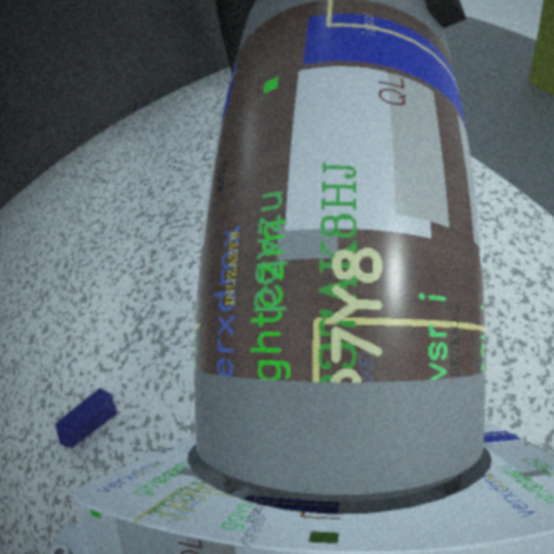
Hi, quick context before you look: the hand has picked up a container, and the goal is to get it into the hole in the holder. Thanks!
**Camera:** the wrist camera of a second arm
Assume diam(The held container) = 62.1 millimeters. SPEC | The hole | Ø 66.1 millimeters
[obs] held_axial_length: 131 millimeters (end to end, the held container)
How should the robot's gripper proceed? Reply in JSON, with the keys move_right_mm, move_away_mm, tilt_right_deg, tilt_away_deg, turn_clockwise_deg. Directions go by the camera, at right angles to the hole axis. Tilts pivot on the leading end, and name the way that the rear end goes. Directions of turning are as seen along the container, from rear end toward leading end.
{"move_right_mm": 0.0, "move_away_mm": 0.0, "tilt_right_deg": 0, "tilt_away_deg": 0, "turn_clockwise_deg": 0}
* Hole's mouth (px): (339, 449)
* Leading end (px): (339, 449)
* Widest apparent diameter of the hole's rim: 304 px
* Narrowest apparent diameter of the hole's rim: 92 px
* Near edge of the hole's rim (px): (339, 514)
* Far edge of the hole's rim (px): (339, 421)
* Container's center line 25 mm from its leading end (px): (340, 337)
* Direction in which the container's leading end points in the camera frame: [-0.01, 0.99, -0.11]
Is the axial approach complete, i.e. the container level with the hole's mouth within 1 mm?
Yes
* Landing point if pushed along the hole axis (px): (339, 449)
